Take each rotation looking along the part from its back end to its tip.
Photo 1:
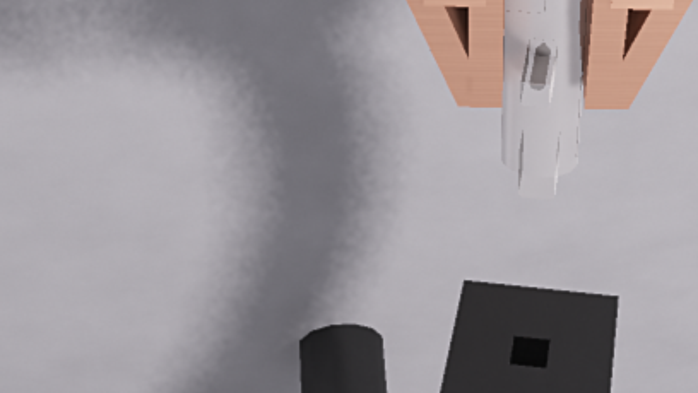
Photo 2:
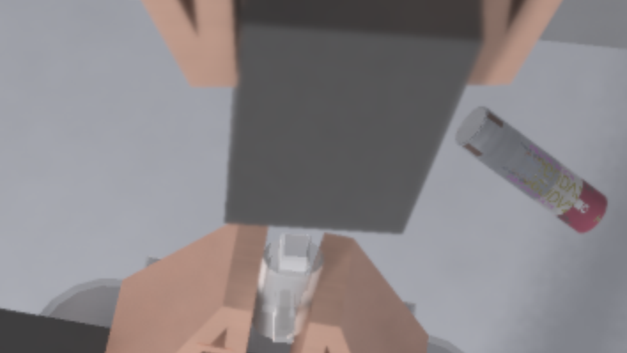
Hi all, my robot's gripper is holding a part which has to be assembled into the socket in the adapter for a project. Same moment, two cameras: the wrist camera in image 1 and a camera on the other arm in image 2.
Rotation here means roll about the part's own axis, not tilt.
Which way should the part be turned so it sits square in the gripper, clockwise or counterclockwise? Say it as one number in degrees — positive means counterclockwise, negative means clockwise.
+7
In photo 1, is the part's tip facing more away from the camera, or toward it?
Away
